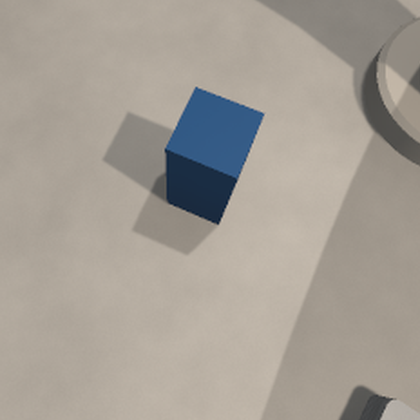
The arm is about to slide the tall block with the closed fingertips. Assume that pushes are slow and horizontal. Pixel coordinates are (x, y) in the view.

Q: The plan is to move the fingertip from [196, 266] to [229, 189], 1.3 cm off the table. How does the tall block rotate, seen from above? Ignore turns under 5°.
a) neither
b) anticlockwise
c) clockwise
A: b
